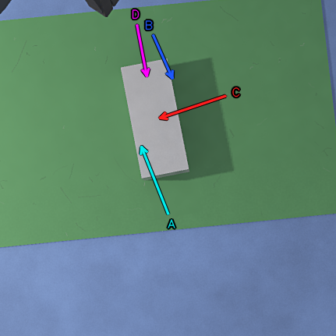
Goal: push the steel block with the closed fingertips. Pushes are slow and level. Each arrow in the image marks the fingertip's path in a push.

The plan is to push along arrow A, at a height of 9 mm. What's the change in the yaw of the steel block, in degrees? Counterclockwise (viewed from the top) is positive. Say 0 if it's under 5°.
-16
